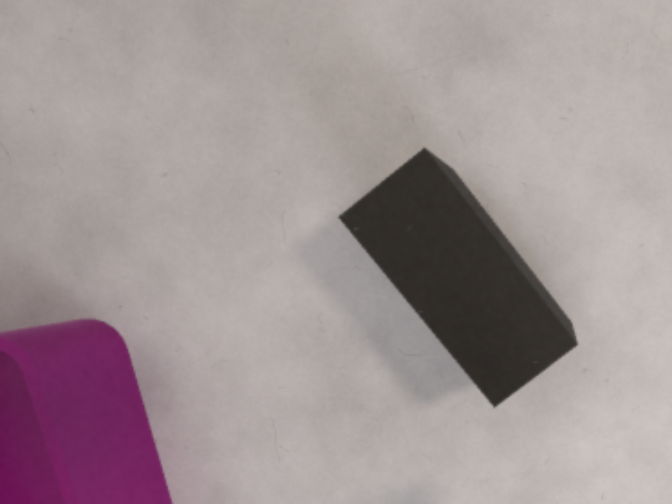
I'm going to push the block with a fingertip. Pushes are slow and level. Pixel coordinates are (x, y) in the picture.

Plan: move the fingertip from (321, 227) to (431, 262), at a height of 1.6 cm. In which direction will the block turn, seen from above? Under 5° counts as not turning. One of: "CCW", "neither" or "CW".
CW
